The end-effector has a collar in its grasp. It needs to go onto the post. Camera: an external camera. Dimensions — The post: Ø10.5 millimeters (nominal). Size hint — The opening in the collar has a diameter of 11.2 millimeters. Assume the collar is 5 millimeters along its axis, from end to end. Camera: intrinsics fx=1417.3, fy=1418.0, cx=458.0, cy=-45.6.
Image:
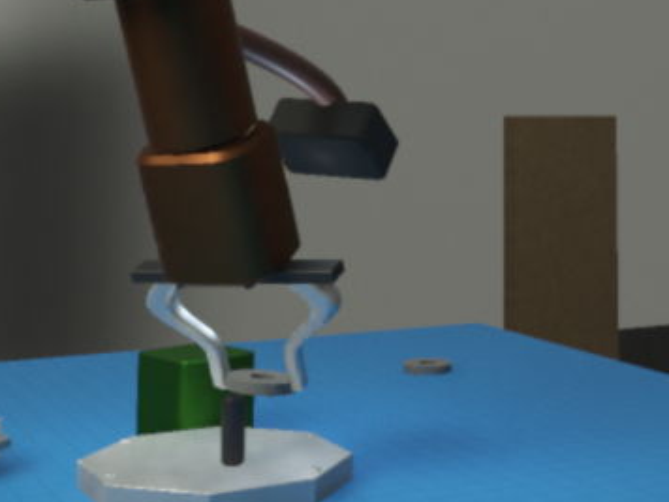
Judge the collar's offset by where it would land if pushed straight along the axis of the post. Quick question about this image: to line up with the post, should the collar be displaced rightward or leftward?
It should be displaced leftward.
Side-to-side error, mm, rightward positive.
12.0 mm
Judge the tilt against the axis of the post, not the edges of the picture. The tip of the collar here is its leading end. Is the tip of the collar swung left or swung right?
It's swung left.
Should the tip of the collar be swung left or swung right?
It should be swung right.
